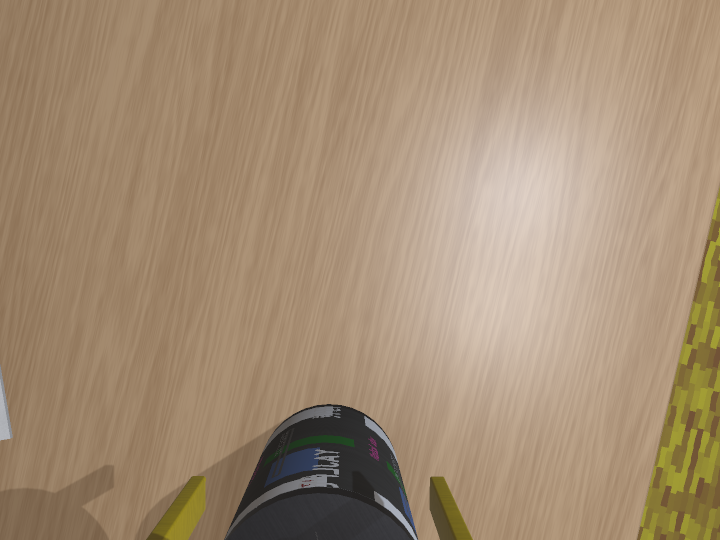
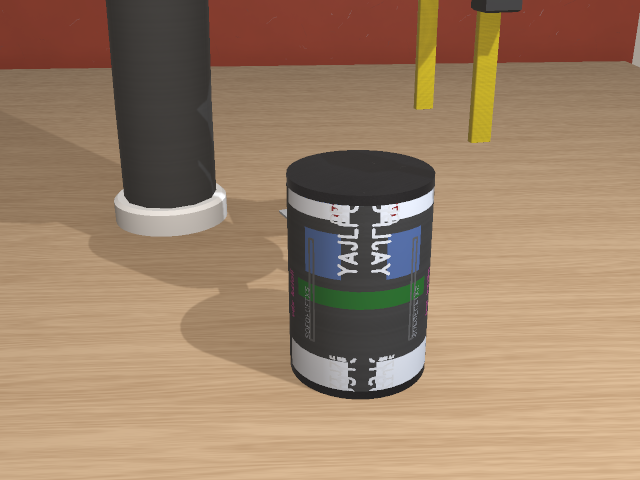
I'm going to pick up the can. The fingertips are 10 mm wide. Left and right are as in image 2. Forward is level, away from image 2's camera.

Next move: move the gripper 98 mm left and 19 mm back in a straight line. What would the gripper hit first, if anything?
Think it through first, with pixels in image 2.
Path of the gripper's tip: (448, 123) to (249, 134)
Height above the table: 131 mm to 131 mm
Nothing is in the way.
Answer: Nothing
